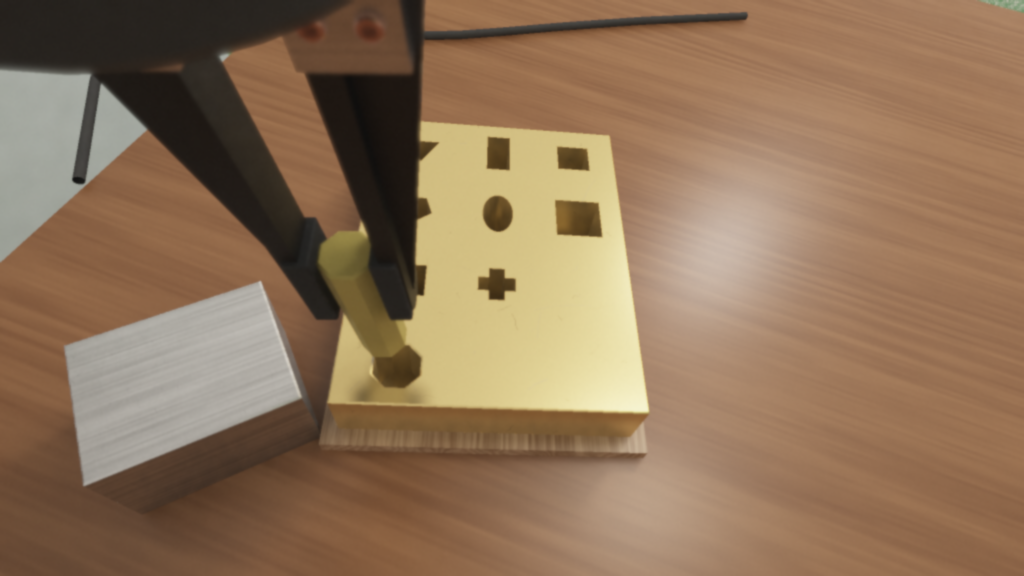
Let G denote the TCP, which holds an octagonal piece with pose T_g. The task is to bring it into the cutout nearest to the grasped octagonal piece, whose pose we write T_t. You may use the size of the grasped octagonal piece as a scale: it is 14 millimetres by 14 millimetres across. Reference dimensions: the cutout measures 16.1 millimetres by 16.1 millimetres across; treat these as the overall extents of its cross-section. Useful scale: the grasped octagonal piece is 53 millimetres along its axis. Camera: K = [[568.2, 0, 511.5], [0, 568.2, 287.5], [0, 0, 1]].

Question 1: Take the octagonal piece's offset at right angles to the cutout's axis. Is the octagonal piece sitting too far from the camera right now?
Yes

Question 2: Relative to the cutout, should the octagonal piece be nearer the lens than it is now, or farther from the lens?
Nearer

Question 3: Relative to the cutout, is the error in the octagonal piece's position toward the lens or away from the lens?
Away from the lens

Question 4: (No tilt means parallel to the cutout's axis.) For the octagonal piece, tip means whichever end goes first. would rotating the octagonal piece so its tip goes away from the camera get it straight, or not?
no

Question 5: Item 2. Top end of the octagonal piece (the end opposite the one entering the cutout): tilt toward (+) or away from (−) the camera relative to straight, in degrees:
4°

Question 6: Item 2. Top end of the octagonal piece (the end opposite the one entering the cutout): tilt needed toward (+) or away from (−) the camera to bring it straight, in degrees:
-4°

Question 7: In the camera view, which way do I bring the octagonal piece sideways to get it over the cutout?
To the right

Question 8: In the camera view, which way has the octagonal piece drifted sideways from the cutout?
To the left

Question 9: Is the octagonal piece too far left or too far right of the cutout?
left

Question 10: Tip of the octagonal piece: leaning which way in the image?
Right

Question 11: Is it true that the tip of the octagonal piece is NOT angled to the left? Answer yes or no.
yes

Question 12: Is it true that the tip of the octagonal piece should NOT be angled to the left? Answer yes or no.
no
